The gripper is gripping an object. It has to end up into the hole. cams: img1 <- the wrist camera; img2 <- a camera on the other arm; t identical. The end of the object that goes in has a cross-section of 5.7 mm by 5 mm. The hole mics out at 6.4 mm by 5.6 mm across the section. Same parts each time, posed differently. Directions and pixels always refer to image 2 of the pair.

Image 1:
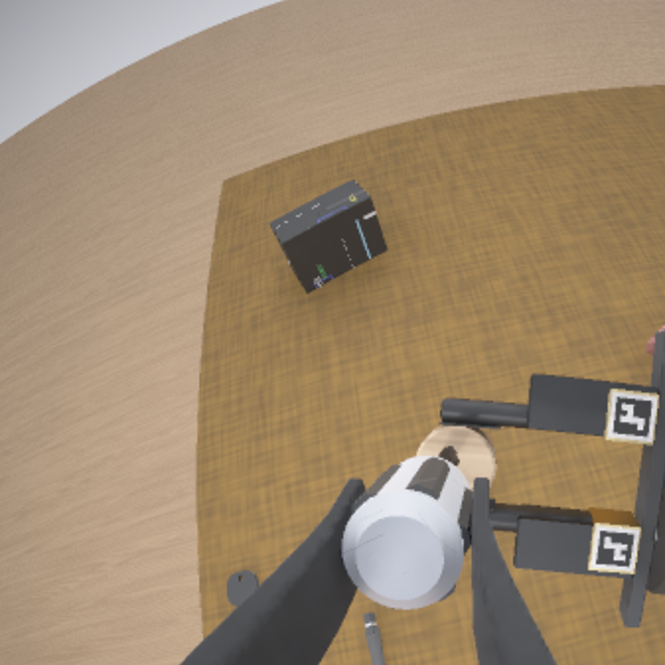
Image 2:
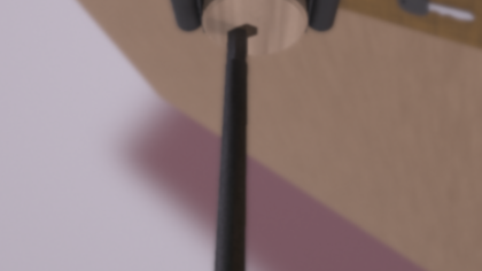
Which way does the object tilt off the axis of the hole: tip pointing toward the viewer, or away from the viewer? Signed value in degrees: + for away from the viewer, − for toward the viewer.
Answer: 0.0

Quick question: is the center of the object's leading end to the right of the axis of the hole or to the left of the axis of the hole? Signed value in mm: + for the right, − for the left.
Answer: -2

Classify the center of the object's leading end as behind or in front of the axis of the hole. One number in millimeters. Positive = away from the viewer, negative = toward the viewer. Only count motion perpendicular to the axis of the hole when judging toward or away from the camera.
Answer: 1
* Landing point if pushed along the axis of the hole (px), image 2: [237, 32]

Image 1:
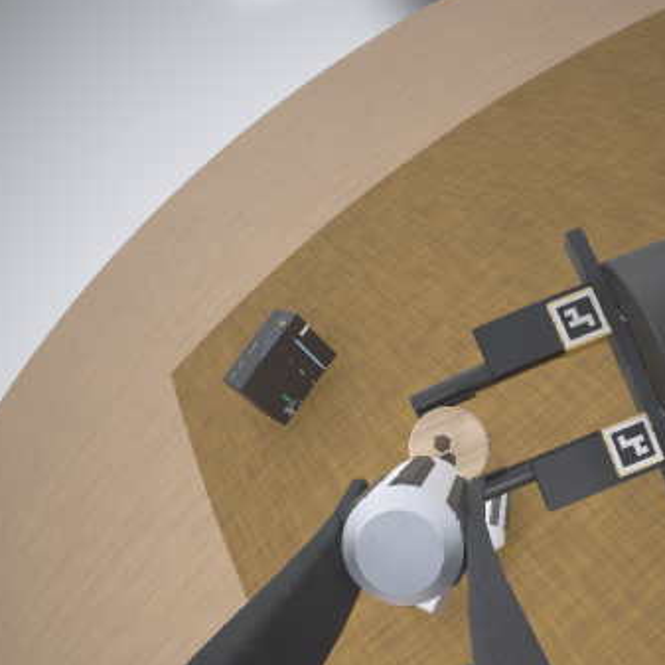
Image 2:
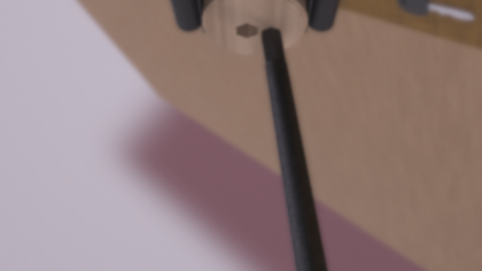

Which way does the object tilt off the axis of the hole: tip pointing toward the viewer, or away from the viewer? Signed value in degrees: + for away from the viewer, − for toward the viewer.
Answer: -1.3

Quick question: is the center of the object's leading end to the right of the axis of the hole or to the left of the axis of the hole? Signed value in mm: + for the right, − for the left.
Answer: 6

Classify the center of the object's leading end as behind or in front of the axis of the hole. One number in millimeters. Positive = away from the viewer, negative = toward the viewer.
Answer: 0
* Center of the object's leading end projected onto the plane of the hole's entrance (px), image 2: [270, 31]
